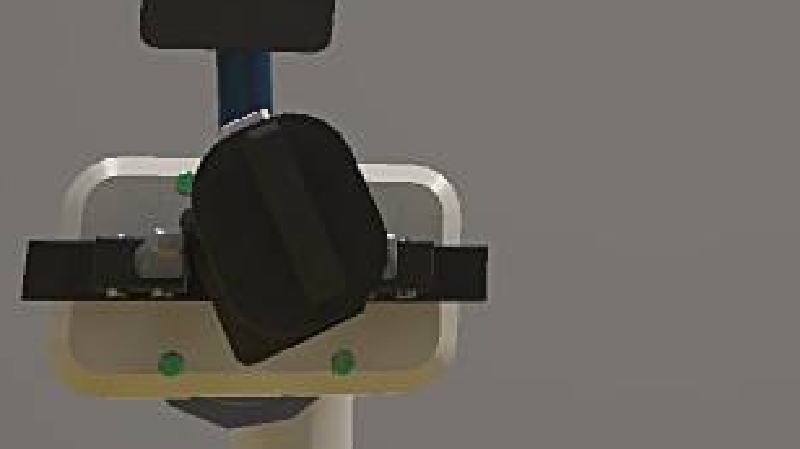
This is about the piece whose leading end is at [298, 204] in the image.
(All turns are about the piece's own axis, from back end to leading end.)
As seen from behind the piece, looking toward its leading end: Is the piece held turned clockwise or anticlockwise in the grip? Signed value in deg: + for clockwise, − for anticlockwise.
26.7
